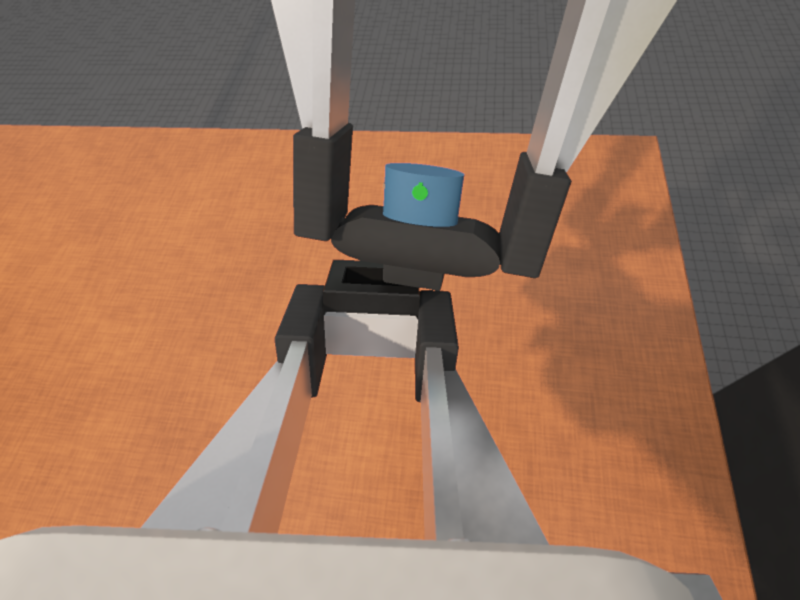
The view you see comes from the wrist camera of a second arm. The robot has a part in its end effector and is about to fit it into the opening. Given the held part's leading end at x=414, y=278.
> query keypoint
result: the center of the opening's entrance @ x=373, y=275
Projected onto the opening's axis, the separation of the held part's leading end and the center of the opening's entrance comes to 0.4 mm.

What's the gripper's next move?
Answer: Turn the part 11° anticlockwise, as seen from its back end. Move the part 12.0 mm to the left and 1.3 mm further from the camera. Then slide it straight in.

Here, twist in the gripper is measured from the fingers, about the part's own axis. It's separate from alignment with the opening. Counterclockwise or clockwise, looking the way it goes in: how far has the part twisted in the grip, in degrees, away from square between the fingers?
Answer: clockwise, 4 degrees

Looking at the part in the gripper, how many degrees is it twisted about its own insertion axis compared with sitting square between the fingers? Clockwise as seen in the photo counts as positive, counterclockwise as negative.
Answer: 4°

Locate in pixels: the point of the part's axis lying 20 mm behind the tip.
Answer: x=420, y=215

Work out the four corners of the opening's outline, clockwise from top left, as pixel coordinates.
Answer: x=346, y=266, x=403, y=269, x=402, y=285, x=342, y=282

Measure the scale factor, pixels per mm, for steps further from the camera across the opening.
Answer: 1.7

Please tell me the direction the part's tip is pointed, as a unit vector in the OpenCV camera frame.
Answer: [-0.06, 0.82, 0.56]

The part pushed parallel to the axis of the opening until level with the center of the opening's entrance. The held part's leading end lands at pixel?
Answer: x=414, y=279
